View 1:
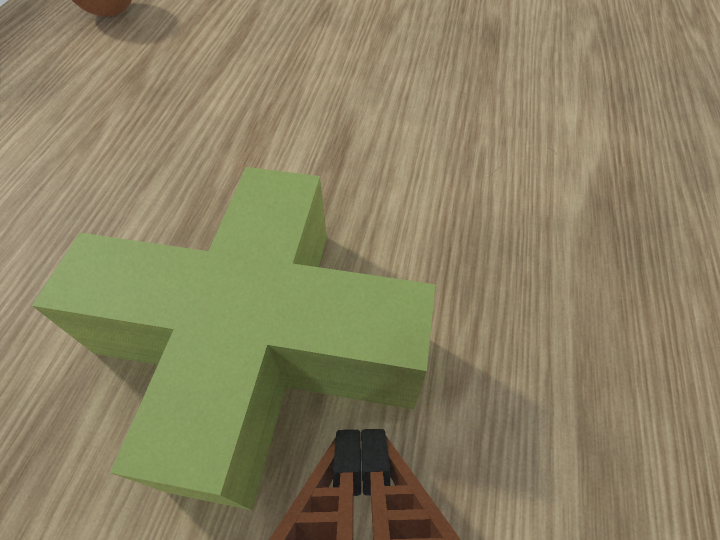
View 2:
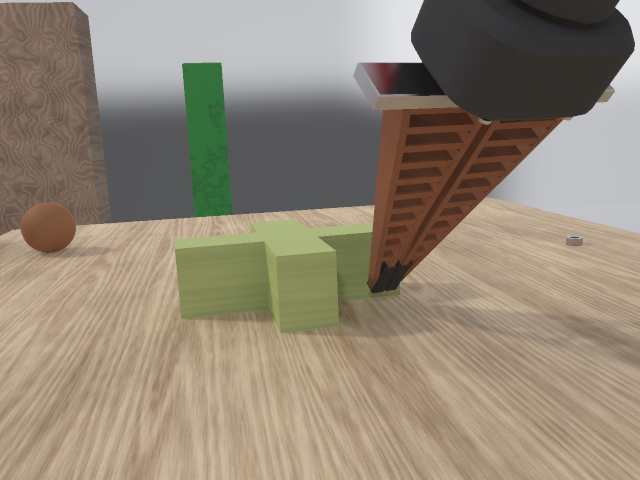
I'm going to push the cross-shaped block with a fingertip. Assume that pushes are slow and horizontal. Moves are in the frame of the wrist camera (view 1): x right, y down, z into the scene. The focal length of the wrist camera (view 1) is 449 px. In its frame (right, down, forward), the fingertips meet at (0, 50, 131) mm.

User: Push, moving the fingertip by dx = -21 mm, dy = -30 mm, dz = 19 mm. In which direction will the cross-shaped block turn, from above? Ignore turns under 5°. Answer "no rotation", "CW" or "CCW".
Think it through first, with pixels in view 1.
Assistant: The push goes from (360, 440) to (298, 329).
In view 1, it goes mostly up.
The center of mass is at (248, 322). Projected to the push's height, it's at (253, 332).
The push's line passes right of the center of mass.
Pushing up, right of the center of mass, turns it counterclockwise.
Answer: CCW
